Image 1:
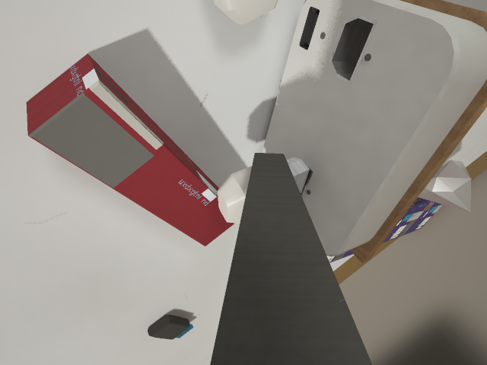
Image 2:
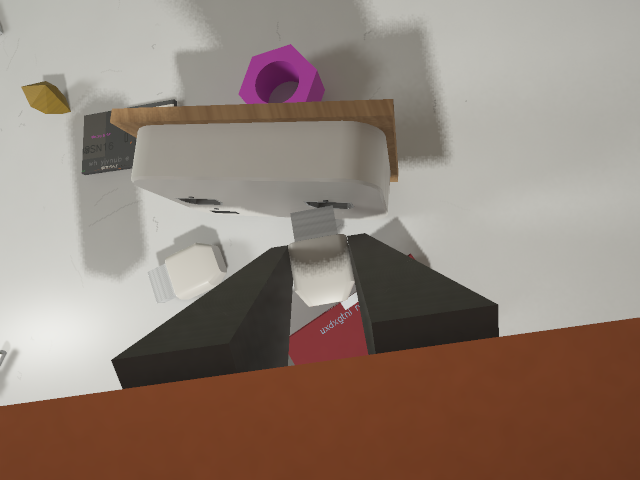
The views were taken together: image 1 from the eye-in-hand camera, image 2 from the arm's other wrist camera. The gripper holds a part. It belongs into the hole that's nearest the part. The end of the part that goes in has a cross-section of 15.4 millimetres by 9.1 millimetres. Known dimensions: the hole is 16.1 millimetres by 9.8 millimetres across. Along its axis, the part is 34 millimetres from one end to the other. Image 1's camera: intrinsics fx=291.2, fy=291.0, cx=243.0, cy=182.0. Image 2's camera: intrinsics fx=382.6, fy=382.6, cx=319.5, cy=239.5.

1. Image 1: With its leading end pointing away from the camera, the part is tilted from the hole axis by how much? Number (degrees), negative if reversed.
-11
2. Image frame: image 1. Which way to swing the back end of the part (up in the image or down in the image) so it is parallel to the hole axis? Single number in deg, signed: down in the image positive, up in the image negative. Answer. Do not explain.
-10
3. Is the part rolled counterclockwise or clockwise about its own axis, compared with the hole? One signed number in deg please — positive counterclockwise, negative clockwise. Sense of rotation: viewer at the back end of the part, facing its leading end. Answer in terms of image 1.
-8
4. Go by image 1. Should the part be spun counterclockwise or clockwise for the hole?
Counterclockwise
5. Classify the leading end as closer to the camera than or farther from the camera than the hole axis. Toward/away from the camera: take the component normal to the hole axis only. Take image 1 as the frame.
closer
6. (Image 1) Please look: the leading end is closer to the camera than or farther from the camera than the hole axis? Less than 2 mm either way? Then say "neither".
closer
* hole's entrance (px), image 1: (297, 180)
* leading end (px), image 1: (299, 173)
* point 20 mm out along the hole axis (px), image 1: (257, 189)
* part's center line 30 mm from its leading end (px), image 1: (231, 202)
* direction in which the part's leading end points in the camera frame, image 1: [0.88, -0.37, 0.31]
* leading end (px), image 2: (312, 212)
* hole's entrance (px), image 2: (330, 205)
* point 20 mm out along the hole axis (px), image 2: (325, 259)
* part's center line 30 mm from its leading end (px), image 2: (326, 293)
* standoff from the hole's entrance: 3.1 mm
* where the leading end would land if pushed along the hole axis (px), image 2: (313, 203)
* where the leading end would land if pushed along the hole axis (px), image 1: (305, 172)
